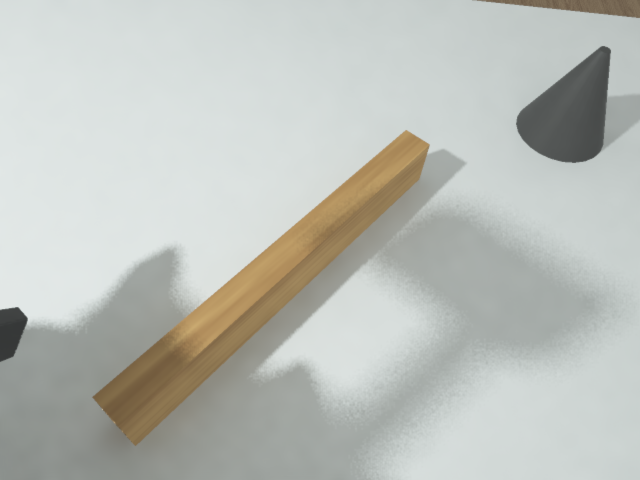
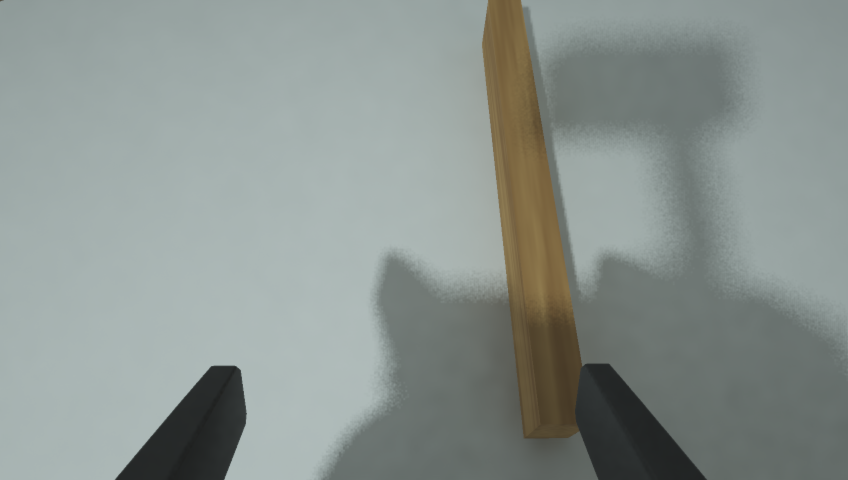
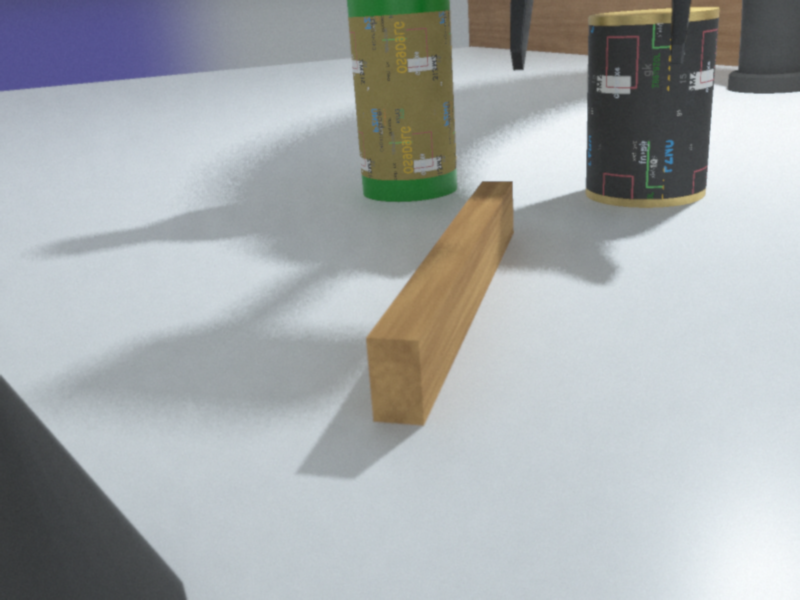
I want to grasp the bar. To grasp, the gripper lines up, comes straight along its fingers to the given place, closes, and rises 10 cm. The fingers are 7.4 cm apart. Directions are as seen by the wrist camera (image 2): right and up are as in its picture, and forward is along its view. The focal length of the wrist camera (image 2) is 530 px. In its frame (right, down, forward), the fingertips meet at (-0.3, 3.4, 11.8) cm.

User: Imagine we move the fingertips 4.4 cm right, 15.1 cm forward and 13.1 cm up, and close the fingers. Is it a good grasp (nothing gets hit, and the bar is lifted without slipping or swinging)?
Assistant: Yes

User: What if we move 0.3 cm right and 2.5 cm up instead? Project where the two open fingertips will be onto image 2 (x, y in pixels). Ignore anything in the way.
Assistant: (255, 279) and (588, 279)

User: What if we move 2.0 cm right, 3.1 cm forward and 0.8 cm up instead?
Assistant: (351, 330) and (614, 329)

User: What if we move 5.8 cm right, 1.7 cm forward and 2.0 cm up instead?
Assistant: (494, 292) and (783, 291)

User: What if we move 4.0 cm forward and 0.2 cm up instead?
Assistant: (289, 348) and (539, 347)

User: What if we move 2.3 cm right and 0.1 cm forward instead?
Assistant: (348, 390) and (676, 388)

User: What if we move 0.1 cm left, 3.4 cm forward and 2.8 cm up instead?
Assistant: (282, 258) and (541, 257)
